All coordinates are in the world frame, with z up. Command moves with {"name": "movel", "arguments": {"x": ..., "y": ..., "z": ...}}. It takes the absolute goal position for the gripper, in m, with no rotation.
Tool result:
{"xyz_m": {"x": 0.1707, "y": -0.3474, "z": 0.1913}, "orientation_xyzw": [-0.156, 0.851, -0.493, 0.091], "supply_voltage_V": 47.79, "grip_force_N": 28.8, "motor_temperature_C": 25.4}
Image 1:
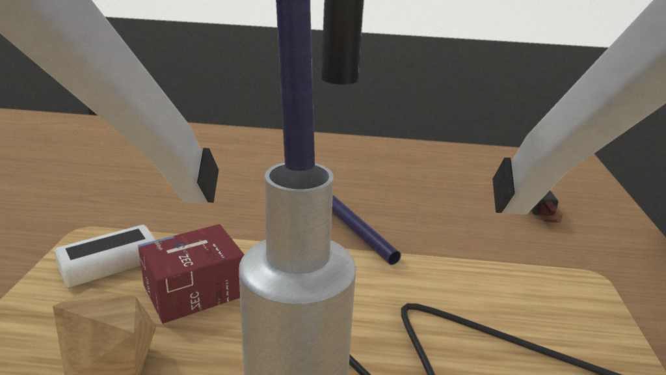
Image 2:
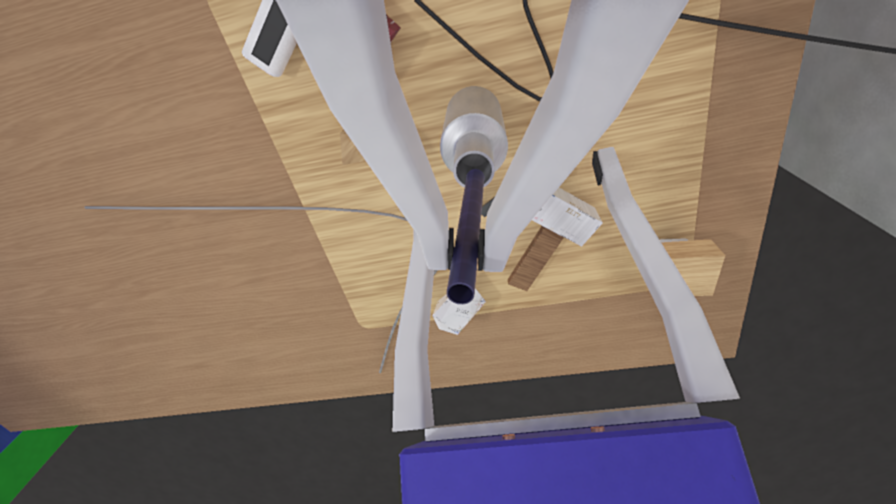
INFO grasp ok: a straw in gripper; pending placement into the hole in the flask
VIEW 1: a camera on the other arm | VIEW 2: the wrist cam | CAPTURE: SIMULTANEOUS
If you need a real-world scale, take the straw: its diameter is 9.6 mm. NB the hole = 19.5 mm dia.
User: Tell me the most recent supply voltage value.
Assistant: 47.79 V
